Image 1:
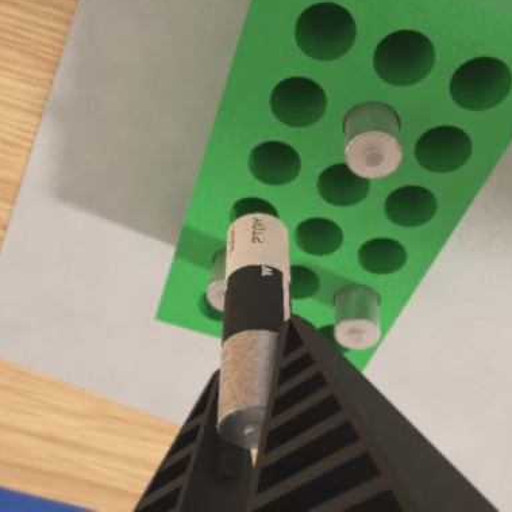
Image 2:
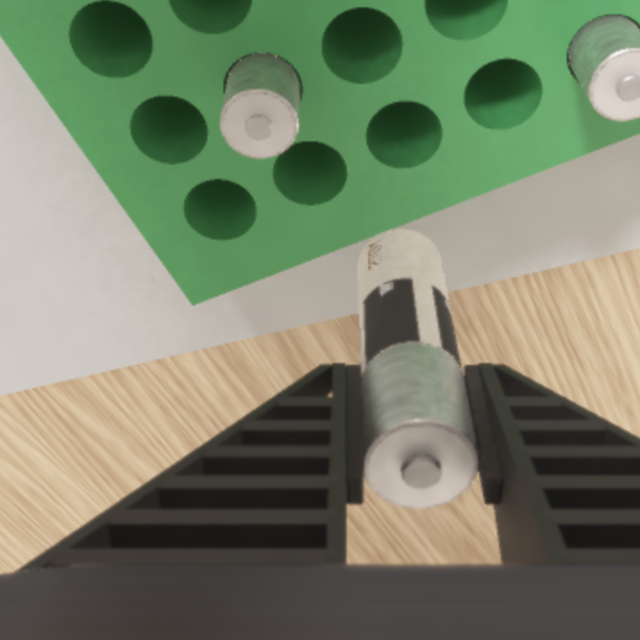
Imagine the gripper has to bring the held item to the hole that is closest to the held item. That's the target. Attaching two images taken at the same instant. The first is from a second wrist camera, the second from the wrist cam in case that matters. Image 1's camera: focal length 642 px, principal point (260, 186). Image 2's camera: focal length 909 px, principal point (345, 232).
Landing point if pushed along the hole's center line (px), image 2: (385, 153)
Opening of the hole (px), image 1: (274, 163)
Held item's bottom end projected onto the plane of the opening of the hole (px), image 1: (272, 147)
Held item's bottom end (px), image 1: (258, 234)
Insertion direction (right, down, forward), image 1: [0.11, -0.58, 0.81]
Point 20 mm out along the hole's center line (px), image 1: (267, 205)
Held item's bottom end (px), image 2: (399, 264)
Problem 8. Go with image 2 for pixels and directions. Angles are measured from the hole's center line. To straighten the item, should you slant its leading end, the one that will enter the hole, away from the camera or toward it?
toward
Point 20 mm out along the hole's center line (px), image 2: (412, 186)
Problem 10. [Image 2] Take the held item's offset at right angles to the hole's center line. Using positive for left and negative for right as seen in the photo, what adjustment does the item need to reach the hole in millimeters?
-4.3 mm
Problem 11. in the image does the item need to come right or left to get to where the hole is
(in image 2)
right
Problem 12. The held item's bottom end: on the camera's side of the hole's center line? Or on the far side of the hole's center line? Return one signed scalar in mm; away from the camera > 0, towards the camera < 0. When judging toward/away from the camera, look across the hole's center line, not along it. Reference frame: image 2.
3.4
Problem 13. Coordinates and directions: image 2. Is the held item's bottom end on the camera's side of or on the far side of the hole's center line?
Far side
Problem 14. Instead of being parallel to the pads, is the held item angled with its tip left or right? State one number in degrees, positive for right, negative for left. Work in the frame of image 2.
0.0
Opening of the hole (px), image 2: (404, 135)
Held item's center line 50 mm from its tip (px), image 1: (257, 430)
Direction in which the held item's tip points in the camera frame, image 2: [0.00, -0.46, 0.89]
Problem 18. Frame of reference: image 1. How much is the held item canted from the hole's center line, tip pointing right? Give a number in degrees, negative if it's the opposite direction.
-6.5
